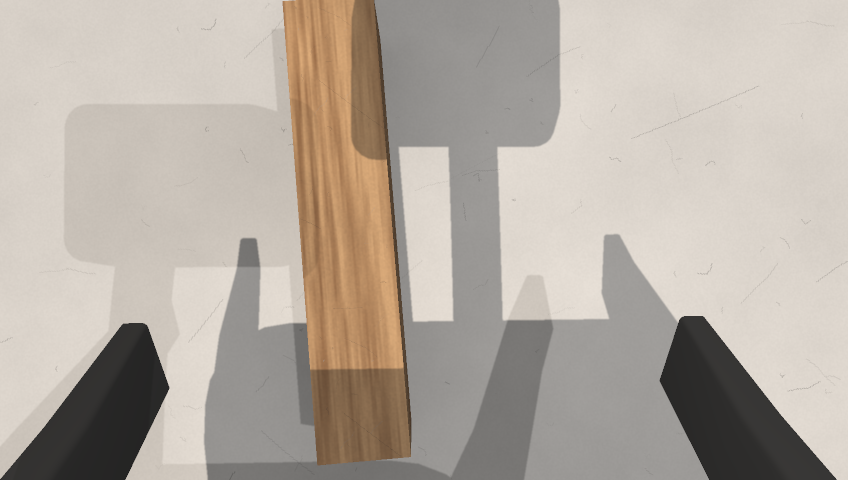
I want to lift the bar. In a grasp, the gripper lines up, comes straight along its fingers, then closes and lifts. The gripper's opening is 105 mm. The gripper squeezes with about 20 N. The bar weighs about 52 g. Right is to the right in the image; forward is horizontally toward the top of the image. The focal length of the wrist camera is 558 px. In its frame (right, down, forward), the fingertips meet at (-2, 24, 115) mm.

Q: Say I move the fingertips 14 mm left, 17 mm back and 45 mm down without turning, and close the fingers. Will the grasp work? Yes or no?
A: Yes
